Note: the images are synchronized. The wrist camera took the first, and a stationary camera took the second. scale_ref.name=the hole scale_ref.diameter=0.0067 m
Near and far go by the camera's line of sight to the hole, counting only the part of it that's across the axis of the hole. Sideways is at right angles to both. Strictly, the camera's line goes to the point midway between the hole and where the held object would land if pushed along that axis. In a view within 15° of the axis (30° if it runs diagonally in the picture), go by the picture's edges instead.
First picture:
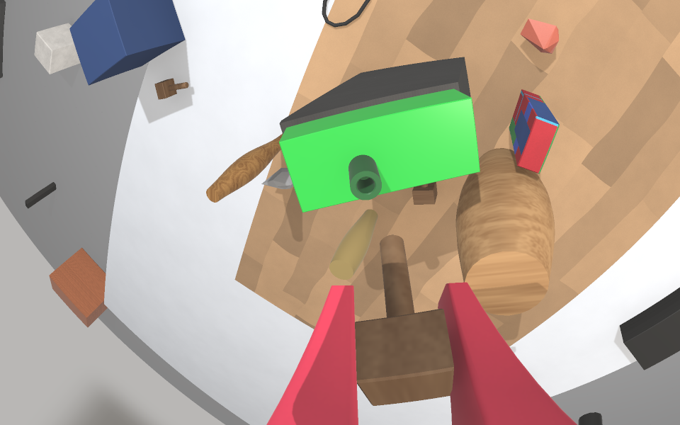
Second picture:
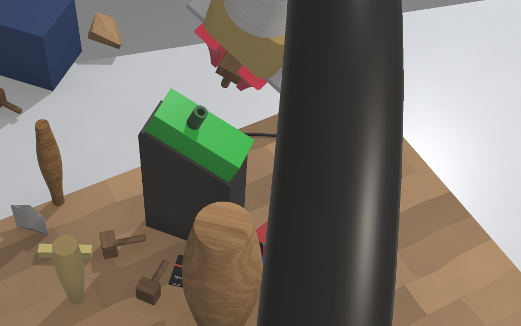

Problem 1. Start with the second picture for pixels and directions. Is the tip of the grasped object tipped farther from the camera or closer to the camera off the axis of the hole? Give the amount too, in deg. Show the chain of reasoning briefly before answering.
If it were straight, the grasped object would be seen about 41° from end-on
It's seen about 26° from end-on
Its tail end leans 41 - 26 = 15° closer to the camera, so its tip points farther from the camera
=> 15° farther
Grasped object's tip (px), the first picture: (391, 241)
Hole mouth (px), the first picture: (366, 185)
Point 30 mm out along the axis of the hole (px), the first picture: (373, 226)
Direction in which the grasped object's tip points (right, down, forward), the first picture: [0.00, -0.69, 0.73]
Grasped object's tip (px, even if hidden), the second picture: (224, 84)
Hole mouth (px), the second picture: (200, 111)
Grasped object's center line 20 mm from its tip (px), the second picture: (229, 73)
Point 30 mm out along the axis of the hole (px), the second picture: (214, 91)
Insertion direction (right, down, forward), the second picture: [-0.39, 0.48, 0.79]
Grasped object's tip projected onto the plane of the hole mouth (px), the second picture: (205, 113)
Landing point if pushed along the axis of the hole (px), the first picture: (376, 180)
